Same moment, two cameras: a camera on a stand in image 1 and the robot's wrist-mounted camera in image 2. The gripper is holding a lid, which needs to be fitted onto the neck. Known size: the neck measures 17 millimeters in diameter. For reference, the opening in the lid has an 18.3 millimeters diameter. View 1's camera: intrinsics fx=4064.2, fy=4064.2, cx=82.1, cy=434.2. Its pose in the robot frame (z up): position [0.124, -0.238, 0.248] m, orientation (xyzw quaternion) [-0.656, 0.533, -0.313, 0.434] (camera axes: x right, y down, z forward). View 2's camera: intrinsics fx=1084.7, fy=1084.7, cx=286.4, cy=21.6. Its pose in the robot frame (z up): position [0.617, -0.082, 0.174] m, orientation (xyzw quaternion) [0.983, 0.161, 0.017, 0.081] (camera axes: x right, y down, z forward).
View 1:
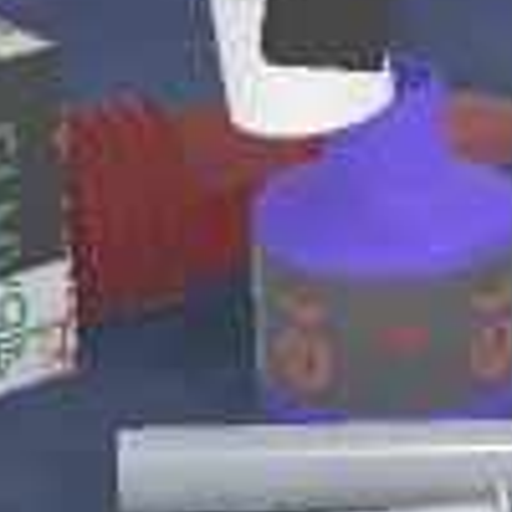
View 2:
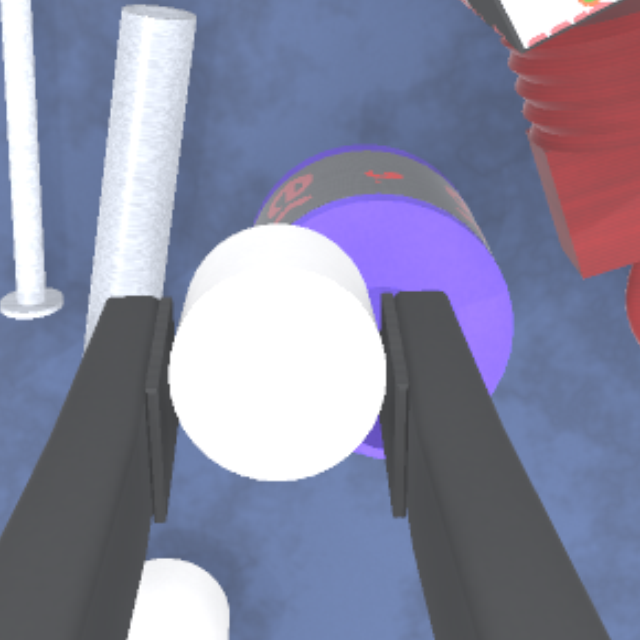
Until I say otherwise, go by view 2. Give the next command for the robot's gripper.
Tilt the lid's back end 7° to the far side, pivoting on its leading end. Shift the lid 0.013 m right and 0.014 m to the far side. Then push it straight on.
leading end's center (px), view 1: (311, 104)
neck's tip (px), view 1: (384, 77)
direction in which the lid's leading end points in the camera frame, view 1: [0.17, 0.89, 0.43]
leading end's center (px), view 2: (277, 315)
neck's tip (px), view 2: (392, 398)
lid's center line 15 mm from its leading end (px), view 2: (277, 359)
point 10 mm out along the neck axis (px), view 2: (401, 442)
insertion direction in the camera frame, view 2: [-0.01, -0.17, 0.99]
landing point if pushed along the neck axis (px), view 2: (277, 307)
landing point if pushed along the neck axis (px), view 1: (312, 120)
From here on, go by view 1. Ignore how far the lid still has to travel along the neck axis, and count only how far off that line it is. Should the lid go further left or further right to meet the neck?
right
